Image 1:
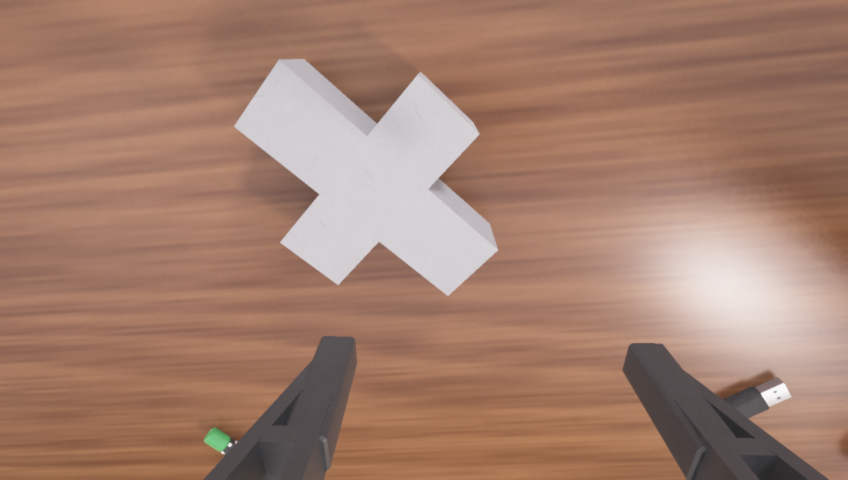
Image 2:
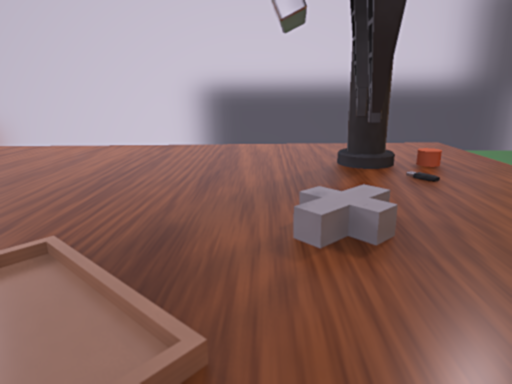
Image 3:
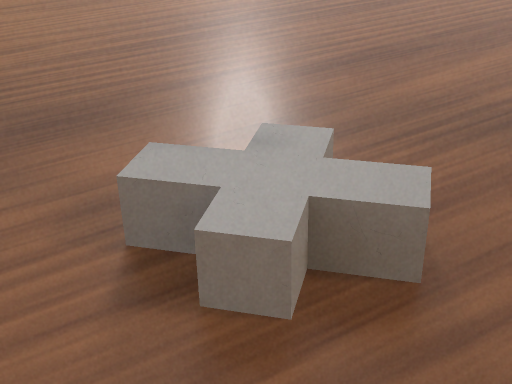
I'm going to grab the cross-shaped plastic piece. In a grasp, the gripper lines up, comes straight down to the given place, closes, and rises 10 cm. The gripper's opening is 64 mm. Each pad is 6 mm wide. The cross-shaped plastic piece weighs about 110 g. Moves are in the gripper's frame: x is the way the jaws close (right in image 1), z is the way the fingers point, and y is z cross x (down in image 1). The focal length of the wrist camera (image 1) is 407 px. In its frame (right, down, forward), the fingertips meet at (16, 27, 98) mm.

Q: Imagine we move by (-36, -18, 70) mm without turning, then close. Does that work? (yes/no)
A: yes

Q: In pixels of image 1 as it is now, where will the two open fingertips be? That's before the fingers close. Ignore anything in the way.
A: (291, 189) and (460, 191)

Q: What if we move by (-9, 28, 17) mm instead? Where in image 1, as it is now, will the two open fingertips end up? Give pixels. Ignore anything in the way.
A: (344, 387) and (553, 392)

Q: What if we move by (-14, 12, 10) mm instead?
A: (314, 360) and (546, 365)

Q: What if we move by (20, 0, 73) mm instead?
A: (438, 232) and (598, 234)

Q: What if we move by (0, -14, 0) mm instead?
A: (354, 303) and (639, 308)

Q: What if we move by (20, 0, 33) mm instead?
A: (438, 283) and (645, 287)

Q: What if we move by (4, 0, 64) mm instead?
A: (396, 241) and (564, 243)

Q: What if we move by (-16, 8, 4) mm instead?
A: (301, 365) and (549, 370)

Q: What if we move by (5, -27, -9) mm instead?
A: (365, 273) and (700, 279)
